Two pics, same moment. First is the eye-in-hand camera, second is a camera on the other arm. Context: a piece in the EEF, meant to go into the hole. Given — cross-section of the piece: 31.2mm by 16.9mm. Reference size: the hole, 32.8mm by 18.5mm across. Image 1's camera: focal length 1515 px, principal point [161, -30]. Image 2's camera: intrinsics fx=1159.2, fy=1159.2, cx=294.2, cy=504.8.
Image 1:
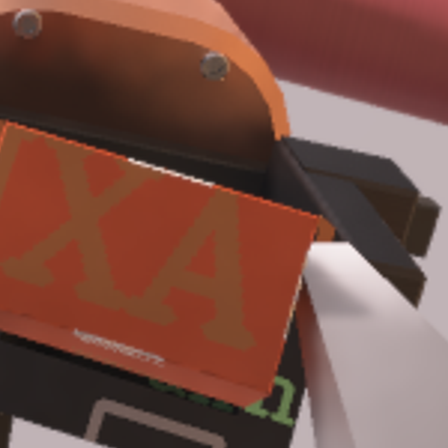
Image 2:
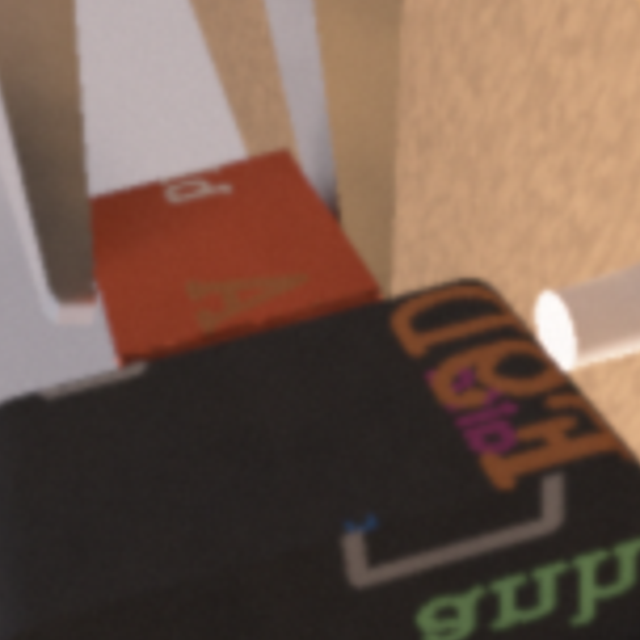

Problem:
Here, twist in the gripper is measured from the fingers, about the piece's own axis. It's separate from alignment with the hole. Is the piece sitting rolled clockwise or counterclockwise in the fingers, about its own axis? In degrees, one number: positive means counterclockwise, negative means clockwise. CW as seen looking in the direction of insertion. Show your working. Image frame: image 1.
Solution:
Across its leading end, its midline runs from [19, 261] to [264, 337]
Square in the fingers, that would run from [12, 299] to [269, 299]
So it's rolled about 17° clockwise
So: -17

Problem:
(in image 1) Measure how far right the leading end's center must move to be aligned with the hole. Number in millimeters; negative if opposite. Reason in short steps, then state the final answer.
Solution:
Leading end at [140, 299], hole at [138, 308]
Gap along the axis ≈ 17.5 mm
Pushed straight in, it lands at [142, 311]
Its miss has a component of 4.3 px right
Scale that way ≈ 7.54 px/mm
Offset = 4.3 / 7.54 = 0.6 mm
So: -0.6
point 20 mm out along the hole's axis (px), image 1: [135, 293]
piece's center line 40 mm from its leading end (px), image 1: [135, 259]
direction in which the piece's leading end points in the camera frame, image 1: [0.00, 0.30, 0.95]
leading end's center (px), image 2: [262, 384]
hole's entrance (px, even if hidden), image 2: [294, 473]
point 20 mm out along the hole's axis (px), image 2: [252, 376]
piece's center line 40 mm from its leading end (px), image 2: [199, 240]
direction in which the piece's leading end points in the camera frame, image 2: [0.25, 0.60, -0.76]
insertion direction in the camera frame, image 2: [0.25, 0.60, -0.76]
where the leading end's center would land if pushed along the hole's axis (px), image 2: [300, 469]
